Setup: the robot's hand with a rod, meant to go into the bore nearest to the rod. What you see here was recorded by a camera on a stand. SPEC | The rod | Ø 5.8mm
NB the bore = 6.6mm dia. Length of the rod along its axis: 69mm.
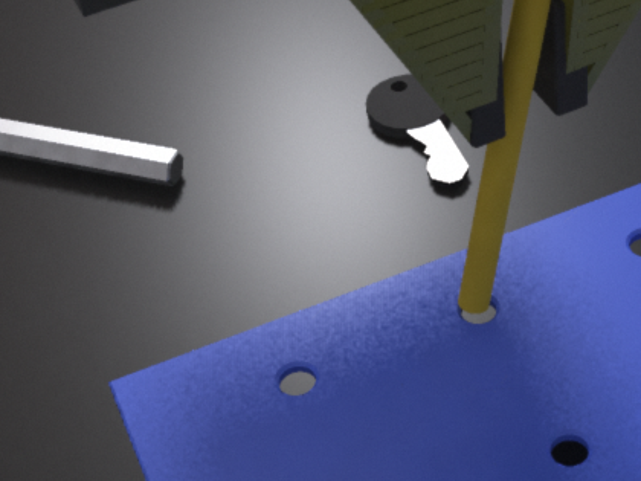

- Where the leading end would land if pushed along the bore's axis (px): (473, 306)
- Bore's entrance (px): (478, 307)
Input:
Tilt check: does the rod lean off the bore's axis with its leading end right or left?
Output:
Left
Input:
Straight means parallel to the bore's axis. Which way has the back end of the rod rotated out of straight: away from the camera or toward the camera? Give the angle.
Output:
Away from the camera, 5°
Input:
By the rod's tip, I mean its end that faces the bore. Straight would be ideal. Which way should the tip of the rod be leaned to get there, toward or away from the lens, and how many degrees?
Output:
Away from the lens, 5°
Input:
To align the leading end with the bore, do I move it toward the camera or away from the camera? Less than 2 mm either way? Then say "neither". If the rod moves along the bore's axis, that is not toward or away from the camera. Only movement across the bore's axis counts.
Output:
neither
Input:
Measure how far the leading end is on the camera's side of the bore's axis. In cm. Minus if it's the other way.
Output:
-0.03
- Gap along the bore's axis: 0.07 cm
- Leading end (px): (473, 304)
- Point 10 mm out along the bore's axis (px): (476, 269)
